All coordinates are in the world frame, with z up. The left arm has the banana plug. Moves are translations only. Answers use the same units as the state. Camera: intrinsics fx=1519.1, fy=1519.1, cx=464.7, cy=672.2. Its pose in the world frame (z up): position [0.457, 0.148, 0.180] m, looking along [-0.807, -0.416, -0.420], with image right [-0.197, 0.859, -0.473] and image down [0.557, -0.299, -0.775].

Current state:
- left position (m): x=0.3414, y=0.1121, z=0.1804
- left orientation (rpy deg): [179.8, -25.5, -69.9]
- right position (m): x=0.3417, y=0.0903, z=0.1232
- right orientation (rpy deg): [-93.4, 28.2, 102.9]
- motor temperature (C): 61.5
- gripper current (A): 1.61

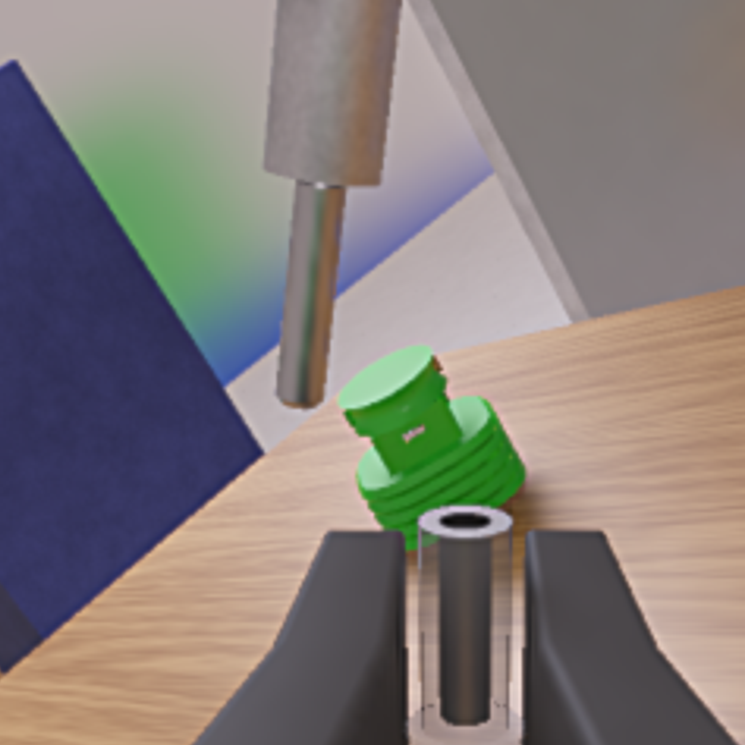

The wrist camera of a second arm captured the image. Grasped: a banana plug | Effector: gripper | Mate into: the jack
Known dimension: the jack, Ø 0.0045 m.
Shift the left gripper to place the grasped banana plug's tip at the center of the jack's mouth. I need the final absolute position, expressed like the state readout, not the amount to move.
x=0.3420, y=0.1199, z=0.1658
